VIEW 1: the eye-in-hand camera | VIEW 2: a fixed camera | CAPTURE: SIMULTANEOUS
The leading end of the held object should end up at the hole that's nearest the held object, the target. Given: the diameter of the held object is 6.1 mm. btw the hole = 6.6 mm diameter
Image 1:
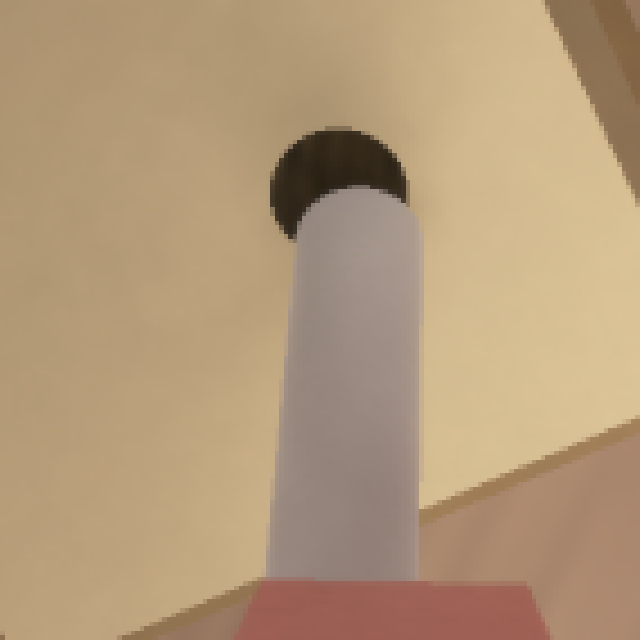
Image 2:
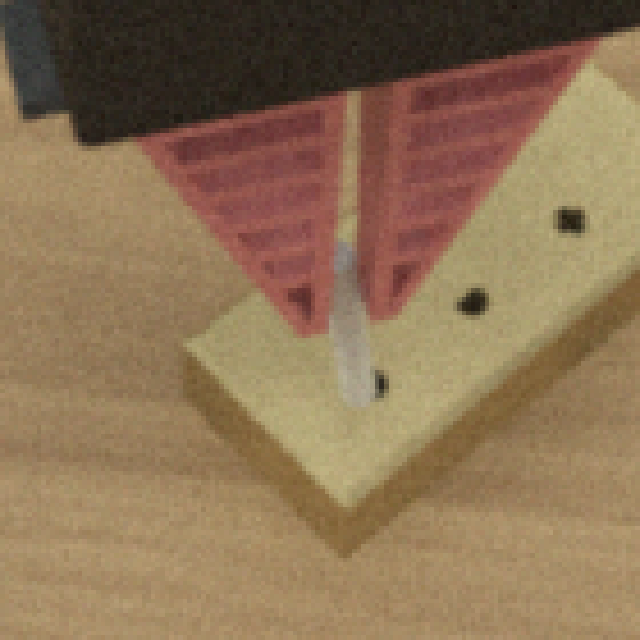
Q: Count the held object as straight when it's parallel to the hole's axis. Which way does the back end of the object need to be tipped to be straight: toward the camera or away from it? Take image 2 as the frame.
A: The back end needs to be tipped away from the camera.
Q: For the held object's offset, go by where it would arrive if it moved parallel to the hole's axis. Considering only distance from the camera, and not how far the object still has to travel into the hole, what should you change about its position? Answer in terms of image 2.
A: Move it farther from the camera
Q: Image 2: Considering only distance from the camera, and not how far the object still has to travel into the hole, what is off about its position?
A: It is too close to the camera
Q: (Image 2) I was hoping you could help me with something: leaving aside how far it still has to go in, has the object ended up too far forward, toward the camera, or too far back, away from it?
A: forward
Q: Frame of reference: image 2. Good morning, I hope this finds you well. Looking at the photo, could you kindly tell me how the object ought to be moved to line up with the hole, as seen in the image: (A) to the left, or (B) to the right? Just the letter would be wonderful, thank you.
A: B
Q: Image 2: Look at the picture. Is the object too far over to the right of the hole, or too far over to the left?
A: left
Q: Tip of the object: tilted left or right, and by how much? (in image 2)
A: Right by 6.1°
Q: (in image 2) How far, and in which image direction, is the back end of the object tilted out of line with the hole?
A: 6.1° to the left
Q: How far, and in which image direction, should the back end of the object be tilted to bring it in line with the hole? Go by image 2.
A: 6.1° to the right
